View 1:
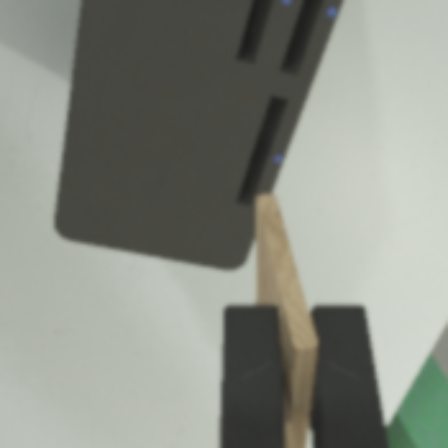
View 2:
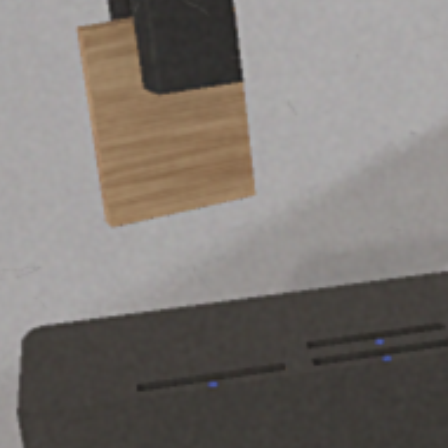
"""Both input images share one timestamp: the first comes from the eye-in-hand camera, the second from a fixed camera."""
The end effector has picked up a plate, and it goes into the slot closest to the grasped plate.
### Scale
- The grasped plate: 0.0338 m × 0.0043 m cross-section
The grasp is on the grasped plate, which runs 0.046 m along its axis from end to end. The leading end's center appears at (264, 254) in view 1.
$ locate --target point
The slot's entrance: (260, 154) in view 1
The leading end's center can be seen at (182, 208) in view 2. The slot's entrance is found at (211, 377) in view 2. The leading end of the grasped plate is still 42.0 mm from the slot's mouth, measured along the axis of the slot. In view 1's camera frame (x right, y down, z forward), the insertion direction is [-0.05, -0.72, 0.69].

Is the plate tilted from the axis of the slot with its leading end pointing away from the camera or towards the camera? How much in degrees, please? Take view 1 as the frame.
towards, 2 degrees
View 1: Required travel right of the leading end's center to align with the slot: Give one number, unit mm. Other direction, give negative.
+1.7
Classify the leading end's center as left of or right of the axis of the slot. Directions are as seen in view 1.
left
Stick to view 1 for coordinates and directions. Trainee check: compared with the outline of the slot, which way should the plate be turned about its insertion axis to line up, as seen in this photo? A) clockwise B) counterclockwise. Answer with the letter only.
A
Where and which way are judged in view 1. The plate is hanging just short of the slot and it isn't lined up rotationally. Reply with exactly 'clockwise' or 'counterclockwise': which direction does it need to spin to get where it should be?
clockwise
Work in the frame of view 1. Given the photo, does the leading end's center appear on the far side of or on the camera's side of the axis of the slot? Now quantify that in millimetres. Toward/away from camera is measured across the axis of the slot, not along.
far side, 0.9 mm
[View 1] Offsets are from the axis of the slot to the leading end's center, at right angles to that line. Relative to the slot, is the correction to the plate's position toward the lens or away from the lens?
Toward the lens
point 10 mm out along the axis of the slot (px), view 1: (262, 174)
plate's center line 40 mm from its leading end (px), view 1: (295, 383)
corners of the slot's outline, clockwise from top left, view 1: (271, 95), (288, 99), (251, 206), (235, 203)
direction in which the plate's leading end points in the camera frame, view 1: [-0.14, -0.73, 0.67]
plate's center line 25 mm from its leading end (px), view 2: (168, 105)
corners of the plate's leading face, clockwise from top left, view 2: (105, 222), (248, 190), (255, 195), (111, 228)
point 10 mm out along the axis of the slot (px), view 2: (206, 338)
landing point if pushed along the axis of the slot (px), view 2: (204, 376)
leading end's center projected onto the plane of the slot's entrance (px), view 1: (254, 157)
